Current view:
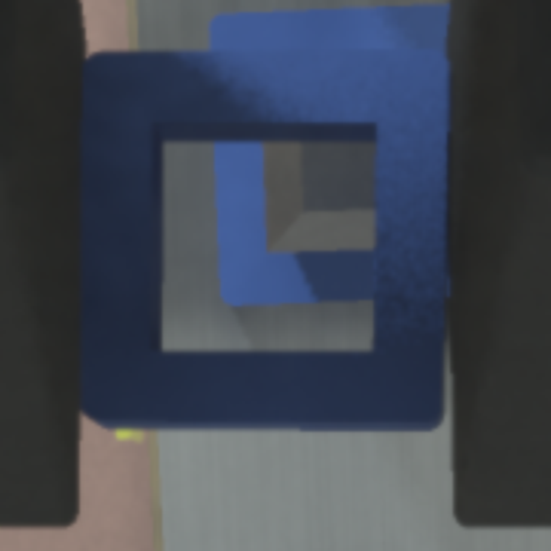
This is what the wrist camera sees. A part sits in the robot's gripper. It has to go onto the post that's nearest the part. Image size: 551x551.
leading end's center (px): (270, 252)
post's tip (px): (353, 156)
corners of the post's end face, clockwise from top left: (299, 104), (403, 100), (406, 207), (303, 212)
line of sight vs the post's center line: 0 degrees
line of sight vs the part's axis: 10 degrees
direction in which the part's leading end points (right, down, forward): [0.09, -0.08, 0.99]

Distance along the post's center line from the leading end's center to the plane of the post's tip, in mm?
Can't tell exactly from nearly end-on: roughly 0 to 14 mm. A side view would settle it.
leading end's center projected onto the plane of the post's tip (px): (272, 251)

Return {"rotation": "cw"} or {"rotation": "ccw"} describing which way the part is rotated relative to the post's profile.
{"rotation": "cw"}

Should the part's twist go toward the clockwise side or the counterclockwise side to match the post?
counterclockwise

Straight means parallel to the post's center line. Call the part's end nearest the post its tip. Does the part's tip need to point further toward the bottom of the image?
No

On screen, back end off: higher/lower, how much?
Higher, 11°

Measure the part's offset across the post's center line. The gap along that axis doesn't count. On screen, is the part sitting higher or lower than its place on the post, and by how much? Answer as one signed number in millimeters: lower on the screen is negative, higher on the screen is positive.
-5 mm
